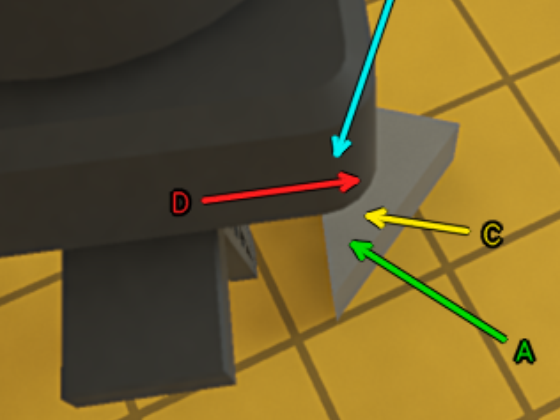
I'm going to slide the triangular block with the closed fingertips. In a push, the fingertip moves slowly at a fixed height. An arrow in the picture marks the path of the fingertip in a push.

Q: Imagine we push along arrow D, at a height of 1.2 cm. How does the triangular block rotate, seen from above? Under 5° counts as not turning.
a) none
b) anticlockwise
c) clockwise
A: a
